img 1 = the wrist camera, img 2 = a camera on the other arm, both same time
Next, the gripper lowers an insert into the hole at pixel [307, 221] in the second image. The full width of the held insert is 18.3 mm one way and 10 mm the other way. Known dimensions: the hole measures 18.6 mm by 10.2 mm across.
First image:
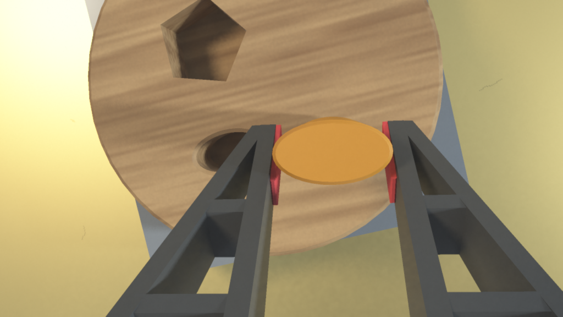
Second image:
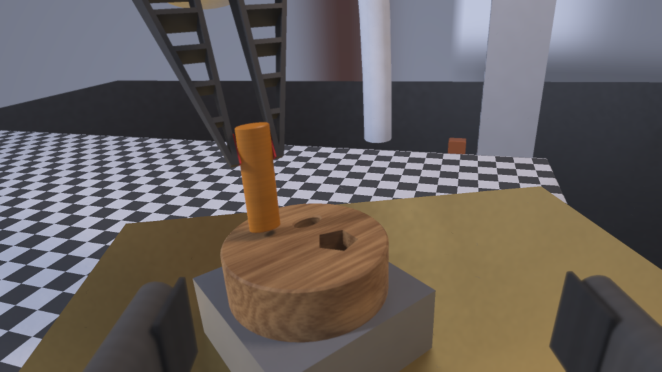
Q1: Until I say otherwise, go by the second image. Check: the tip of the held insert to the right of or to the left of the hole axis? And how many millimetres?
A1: left, 25.1 mm
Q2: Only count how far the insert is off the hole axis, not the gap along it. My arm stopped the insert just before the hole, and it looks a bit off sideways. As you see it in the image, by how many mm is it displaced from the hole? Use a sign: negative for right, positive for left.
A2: +25.1 mm
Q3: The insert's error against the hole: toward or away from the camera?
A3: Toward
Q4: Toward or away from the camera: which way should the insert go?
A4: Away from the camera
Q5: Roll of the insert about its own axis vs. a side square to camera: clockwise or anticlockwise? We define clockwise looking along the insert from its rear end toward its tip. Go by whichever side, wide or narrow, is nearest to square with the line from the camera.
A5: anticlockwise
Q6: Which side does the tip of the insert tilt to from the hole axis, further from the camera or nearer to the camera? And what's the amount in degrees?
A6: 0 degrees
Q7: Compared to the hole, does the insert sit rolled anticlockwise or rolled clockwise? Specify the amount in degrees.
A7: clockwise, 12 degrees
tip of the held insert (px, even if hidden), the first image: (331, 136)
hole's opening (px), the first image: (229, 152)
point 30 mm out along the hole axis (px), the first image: (204, 160)
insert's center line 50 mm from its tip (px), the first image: (332, 148)
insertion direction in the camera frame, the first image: [0.09, -0.07, 0.99]
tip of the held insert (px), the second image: (265, 228)
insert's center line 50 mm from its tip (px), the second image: (254, 145)
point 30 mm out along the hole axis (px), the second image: (303, 176)
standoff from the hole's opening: 4.7 mm
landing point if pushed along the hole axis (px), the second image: (266, 235)
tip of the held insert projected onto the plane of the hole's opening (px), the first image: (331, 135)
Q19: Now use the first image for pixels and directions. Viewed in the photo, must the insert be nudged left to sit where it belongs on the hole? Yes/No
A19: Yes
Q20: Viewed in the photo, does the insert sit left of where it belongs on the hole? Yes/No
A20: No
